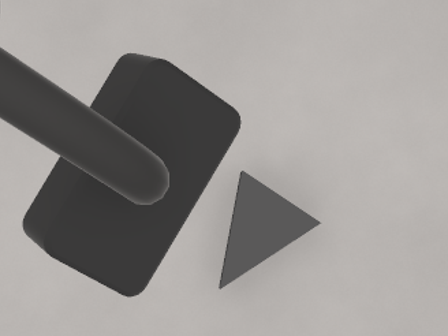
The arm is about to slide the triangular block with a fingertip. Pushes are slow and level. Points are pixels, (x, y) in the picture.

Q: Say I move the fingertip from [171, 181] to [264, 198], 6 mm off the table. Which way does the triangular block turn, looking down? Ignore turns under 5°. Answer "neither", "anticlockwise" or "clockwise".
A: clockwise

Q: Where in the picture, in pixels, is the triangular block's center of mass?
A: [260, 227]
